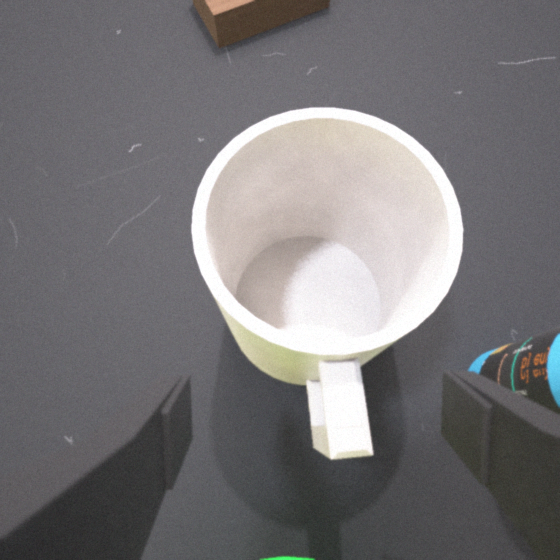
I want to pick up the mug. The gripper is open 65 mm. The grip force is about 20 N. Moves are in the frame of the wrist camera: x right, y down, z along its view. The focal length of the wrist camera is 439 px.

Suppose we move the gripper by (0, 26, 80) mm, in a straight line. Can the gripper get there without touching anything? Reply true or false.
true

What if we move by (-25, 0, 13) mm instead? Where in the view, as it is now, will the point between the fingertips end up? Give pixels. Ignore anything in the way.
(226, 391)

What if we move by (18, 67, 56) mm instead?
(350, 536)

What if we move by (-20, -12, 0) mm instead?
(240, 359)

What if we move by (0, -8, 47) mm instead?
(306, 346)
